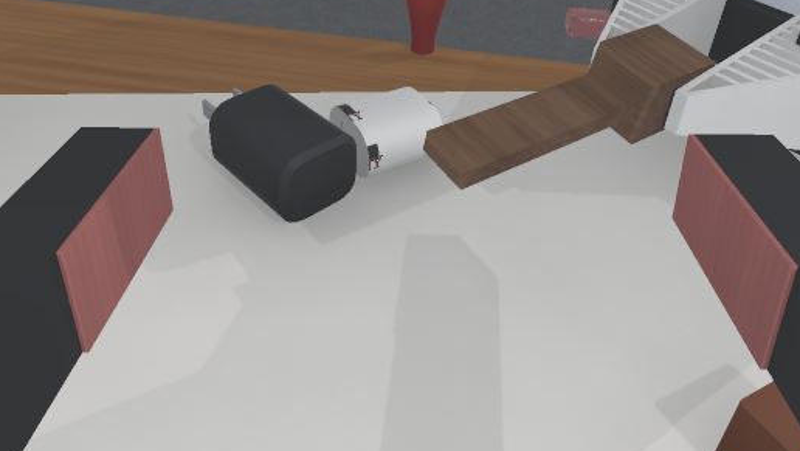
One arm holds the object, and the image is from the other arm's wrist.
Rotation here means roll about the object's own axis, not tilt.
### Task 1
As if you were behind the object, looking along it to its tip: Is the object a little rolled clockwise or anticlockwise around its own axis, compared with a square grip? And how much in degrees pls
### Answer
9° anticlockwise
